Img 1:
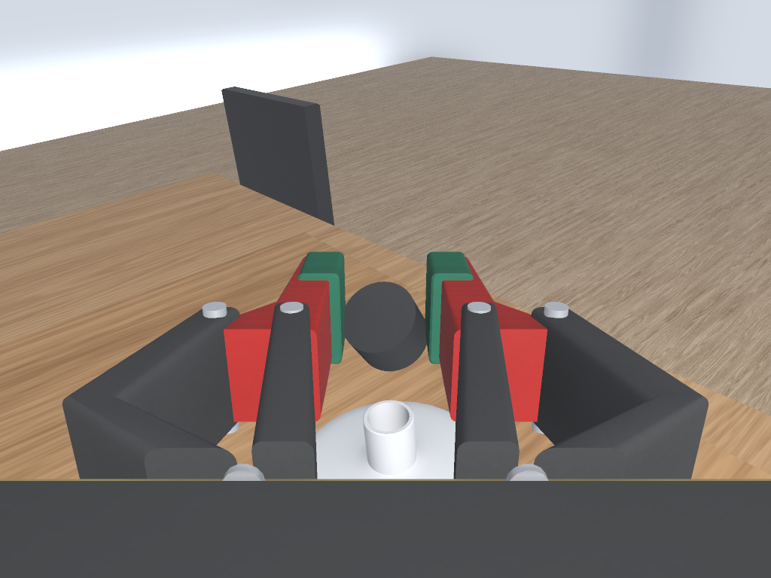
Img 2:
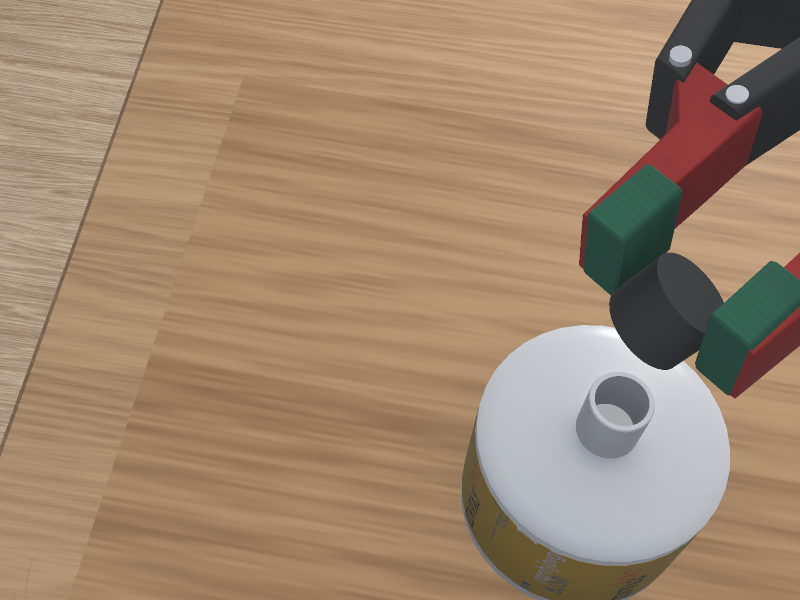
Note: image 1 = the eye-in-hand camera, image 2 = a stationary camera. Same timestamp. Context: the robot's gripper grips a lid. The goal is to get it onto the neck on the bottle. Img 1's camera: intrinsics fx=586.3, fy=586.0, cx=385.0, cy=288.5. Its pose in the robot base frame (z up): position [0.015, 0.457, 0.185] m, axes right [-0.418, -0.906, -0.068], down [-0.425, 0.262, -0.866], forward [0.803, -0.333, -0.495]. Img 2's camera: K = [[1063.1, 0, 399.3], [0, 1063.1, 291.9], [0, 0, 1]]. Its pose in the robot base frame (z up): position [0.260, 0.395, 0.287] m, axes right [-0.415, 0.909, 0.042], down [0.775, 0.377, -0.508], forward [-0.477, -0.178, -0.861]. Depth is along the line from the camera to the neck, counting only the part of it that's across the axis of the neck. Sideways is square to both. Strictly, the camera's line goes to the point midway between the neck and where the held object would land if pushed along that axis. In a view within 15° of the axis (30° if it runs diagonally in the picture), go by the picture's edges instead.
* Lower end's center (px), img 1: (393, 337)
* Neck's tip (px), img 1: (388, 416)
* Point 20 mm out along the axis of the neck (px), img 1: (383, 363)
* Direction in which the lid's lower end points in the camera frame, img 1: [0.30, 0.46, 0.84]
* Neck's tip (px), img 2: (622, 400)
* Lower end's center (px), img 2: (643, 329)
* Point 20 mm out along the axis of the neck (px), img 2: (642, 361)
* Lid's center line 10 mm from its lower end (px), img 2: (678, 303)
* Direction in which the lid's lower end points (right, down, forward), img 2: [-0.57, 0.53, 0.62]
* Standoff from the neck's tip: 29.2 mm
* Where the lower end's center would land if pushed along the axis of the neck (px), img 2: (613, 388)
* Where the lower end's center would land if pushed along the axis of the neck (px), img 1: (399, 417)
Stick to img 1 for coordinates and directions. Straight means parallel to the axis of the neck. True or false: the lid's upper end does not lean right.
true
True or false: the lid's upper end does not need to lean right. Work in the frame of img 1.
false
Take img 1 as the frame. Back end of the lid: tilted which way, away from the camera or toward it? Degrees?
Toward the camera, 31°
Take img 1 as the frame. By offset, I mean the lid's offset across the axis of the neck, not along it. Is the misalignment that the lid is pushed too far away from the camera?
No
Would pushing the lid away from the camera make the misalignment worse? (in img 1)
No
